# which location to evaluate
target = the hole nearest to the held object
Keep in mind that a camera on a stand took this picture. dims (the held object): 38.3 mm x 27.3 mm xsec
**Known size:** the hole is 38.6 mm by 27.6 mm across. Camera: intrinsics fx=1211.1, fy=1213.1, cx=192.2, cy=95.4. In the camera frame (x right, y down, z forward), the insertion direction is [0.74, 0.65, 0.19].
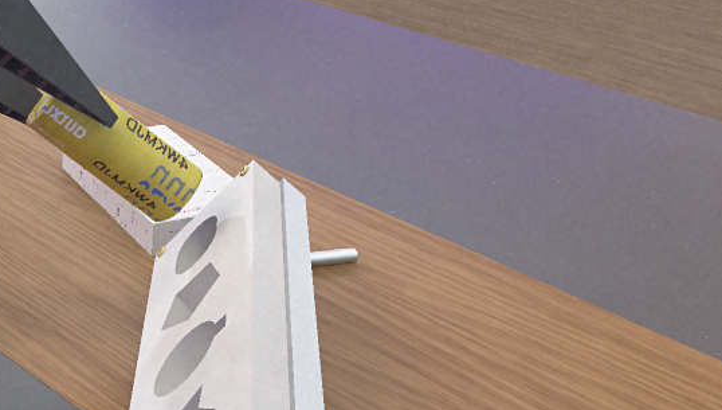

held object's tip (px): (180, 197)
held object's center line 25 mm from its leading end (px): (136, 164)
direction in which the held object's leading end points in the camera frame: [0.77, 0.61, 0.19]

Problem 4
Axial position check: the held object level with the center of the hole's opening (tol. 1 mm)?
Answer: no
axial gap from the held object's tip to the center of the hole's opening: 22 mm
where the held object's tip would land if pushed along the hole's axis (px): (215, 227)

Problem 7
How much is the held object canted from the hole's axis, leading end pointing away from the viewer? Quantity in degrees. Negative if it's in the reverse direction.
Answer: -0.4

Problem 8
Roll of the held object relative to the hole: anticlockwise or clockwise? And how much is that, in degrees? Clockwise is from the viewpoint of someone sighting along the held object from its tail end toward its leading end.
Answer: 40.4° anticlockwise

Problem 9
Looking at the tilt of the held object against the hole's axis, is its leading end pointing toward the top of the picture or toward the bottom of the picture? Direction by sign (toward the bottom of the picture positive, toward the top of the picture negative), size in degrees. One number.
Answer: -3.2

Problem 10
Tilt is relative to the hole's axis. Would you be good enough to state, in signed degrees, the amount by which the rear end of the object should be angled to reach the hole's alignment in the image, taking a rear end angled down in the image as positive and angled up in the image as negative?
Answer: -3.2°

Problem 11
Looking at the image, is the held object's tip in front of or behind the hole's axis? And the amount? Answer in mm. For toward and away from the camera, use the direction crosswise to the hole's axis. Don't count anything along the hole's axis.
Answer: Hard to tell from this view: somewhere between 12 mm in front and 2 mm in front. A closer look or another angle would help.

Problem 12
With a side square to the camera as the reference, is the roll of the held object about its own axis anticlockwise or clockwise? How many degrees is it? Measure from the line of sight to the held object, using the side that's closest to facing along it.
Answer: 19.0° anticlockwise
